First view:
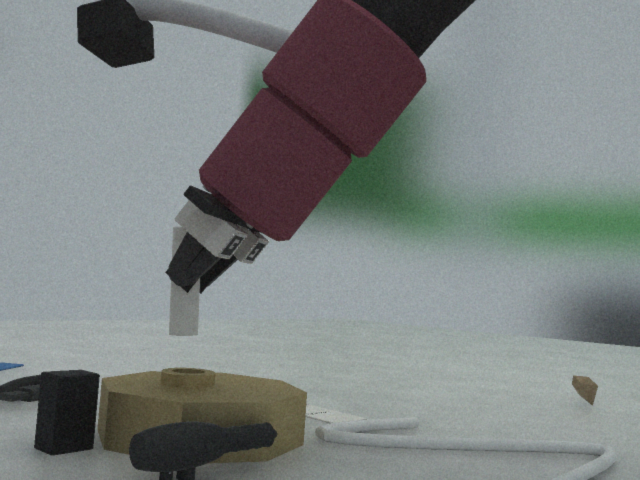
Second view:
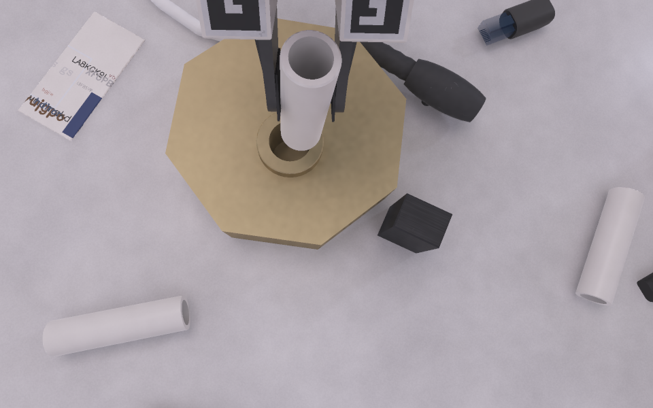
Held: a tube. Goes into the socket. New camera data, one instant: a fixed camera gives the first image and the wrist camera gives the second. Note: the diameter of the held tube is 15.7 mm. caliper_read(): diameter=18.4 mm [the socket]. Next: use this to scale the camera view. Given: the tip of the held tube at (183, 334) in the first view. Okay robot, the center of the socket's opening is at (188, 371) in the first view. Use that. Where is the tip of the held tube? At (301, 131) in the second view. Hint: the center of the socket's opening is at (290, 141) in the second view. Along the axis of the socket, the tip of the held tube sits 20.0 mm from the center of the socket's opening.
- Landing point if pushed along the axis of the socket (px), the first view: (180, 371)
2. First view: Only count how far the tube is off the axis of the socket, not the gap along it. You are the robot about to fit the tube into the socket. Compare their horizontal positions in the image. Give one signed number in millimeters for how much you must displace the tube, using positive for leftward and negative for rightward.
-4 mm
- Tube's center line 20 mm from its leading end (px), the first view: (184, 297)
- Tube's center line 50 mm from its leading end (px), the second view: (309, 73)
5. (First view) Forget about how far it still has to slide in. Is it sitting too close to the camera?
Yes
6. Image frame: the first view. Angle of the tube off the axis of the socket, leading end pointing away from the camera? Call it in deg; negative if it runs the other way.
1
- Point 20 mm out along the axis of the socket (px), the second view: (289, 124)
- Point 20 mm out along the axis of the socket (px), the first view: (191, 334)
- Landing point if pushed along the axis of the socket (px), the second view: (300, 147)
